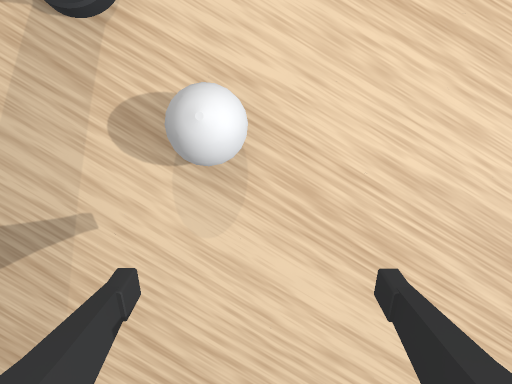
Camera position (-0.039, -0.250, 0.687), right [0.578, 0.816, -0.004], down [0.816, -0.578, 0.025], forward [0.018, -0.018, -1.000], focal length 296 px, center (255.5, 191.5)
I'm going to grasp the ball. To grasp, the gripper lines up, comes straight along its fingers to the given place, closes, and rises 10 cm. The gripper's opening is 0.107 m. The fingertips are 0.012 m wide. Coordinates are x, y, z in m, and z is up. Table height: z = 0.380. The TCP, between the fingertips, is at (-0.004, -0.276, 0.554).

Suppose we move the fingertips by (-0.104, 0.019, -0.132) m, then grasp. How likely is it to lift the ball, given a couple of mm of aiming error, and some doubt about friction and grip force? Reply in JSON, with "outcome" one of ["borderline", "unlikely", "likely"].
{"outcome": "likely"}

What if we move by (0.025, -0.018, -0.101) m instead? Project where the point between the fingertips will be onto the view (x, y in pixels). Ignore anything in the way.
(256, 278)

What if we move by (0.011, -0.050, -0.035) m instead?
(196, 326)

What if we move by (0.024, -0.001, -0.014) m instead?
(283, 313)

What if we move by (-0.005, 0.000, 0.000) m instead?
(251, 273)

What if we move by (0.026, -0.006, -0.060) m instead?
(272, 289)

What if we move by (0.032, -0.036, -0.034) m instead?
(238, 343)

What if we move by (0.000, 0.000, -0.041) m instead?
(257, 259)

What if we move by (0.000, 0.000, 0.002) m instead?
(257, 283)
